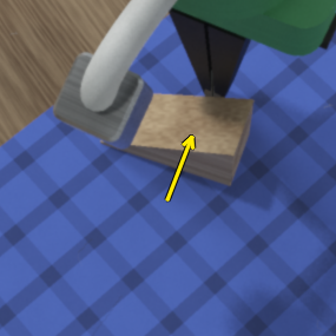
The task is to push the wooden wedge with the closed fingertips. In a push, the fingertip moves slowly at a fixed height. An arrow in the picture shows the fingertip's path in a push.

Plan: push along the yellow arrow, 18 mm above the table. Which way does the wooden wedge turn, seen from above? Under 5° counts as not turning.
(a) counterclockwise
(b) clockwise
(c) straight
c
